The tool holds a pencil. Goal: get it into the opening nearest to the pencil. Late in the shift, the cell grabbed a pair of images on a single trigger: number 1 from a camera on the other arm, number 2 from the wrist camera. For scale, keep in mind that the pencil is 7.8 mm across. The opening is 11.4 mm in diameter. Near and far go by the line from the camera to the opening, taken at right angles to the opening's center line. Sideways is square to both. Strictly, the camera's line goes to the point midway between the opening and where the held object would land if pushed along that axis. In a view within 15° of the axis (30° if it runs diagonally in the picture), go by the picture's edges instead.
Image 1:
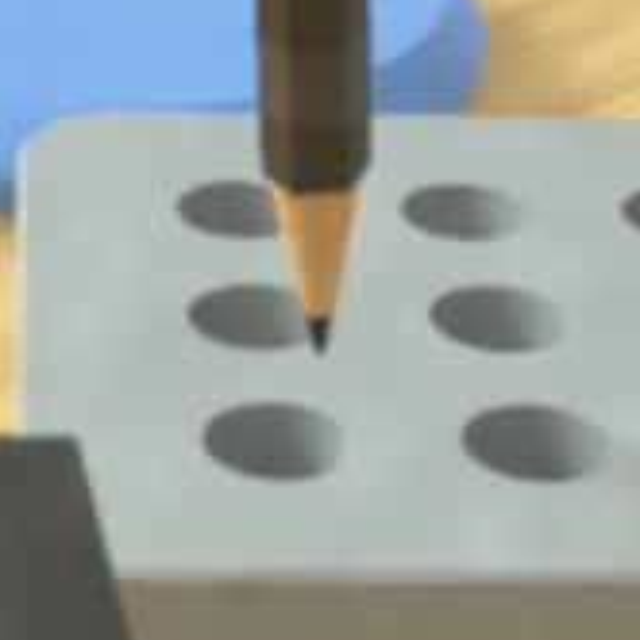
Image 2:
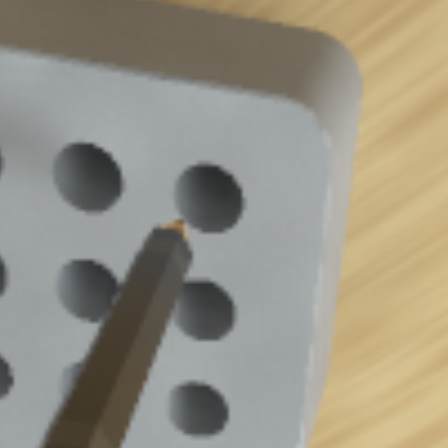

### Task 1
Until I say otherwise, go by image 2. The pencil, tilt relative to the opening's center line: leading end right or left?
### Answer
Left
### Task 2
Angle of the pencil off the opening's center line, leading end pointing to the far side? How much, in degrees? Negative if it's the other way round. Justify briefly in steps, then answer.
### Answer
If it were straight, the pencil would be seen about 25° from end-on
It's seen about 18° from end-on
Its back end leans 25 - 18 = 7° to the near side, so its leading end points to the far side
So: 7
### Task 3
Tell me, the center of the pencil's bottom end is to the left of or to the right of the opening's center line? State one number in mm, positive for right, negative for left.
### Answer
-1.9
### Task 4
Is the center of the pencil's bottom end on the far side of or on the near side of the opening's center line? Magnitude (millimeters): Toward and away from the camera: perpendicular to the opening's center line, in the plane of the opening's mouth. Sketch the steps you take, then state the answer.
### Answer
Image 2: leading end at (180, 220), opening at (208, 199)
Image 1: leading end at (320, 351), opening at (277, 440)
Let g be the gap along the axis, d the offset away from image 2's camera, and s the offset to the right in image 2
s ≈ -1.9 mm
In image 2 it looks 5.1 mm out along the axis: 0.41 g + 0.91 d + 0.01 s = 5.1
In image 1 it looks 6.7 mm out along the axis: 0.86 g + 0.48 d + 0.17 s = 6.7
Solving: g = 6.7 mm, d = 2.6 mm
So: Far side, 2.6 mm
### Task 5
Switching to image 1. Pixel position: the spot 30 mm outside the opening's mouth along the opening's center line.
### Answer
(302, 64)
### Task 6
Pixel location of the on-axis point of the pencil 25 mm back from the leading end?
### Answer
(313, 50)
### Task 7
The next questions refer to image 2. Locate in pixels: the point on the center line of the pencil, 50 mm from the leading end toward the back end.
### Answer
(129, 337)
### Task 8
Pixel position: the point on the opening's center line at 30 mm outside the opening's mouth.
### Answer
(164, 275)
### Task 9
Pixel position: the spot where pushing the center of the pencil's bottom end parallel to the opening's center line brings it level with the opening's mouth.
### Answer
(190, 205)
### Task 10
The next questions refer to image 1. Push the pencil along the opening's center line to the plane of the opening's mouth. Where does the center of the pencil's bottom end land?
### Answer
(314, 430)
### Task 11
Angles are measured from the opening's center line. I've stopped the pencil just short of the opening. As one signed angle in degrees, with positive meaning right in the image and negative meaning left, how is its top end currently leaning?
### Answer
-5°
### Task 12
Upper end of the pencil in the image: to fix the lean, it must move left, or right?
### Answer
right
